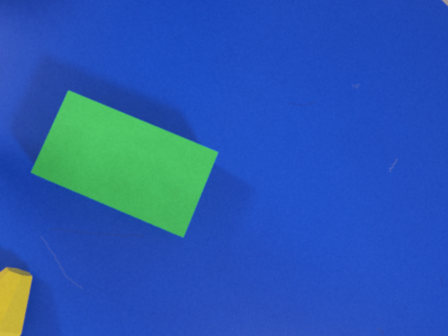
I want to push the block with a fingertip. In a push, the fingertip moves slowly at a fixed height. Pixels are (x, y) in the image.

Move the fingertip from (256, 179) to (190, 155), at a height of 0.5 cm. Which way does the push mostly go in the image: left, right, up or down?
left

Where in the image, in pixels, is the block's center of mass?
(126, 166)

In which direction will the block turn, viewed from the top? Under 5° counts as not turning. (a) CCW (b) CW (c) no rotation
a
